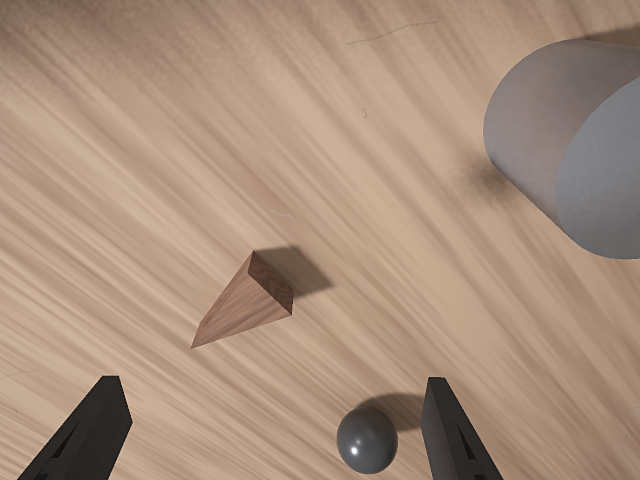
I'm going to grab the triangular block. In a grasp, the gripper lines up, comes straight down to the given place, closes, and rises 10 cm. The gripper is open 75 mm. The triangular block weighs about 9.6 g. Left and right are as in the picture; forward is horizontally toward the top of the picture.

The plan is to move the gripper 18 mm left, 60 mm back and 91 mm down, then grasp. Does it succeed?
Yes.
